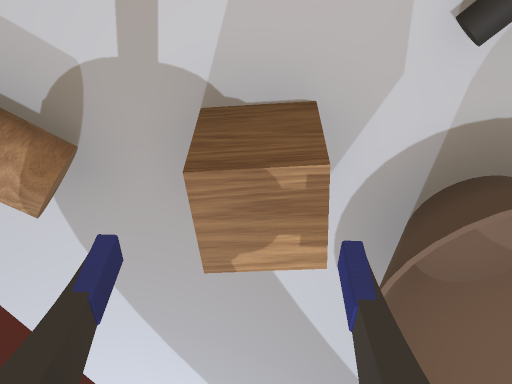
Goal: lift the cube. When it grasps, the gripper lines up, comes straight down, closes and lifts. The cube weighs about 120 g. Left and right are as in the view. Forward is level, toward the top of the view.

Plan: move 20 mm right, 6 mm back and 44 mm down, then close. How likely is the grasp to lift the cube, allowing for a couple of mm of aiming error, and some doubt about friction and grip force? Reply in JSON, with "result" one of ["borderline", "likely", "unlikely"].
{"result": "borderline"}
